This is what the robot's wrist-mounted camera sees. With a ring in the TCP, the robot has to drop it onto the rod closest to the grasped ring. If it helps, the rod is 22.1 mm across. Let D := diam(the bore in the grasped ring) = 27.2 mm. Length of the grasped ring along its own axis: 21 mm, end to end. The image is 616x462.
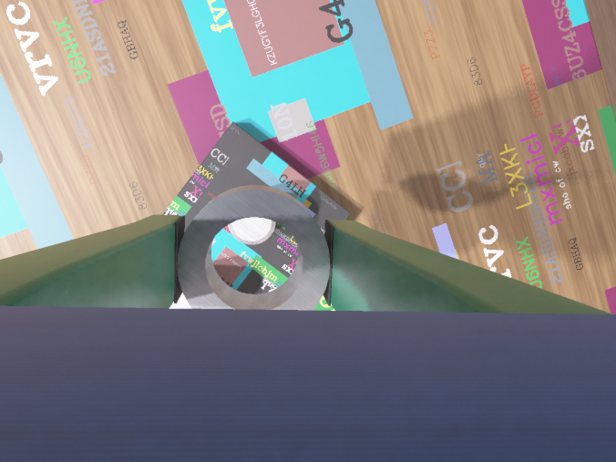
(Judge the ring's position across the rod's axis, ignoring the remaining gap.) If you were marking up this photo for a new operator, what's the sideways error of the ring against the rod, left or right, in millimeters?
Right, 2 mm

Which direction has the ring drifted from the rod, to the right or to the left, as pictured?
It has drifted to the right.

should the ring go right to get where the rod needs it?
no
